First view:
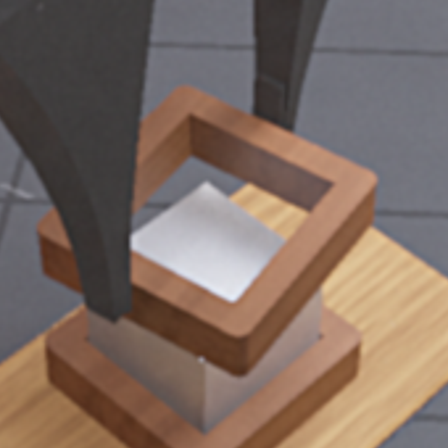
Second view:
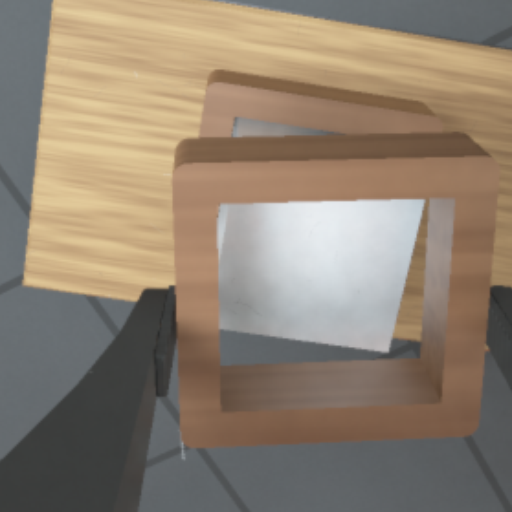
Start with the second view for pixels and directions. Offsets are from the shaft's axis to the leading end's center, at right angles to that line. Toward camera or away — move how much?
1 mm away from the camera.
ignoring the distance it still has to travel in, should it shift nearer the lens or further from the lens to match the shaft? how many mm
further from the lens, 1 mm
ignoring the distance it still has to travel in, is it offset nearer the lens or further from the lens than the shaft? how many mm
nearer the lens, 1 mm
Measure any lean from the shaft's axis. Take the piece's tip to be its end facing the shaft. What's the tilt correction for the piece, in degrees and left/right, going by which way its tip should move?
2° right
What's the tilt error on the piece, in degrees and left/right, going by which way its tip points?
2° left
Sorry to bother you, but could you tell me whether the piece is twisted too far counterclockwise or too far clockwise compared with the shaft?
Counterclockwise
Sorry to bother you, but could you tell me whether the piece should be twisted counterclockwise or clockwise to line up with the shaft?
Clockwise
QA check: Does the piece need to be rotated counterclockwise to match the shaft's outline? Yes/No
No
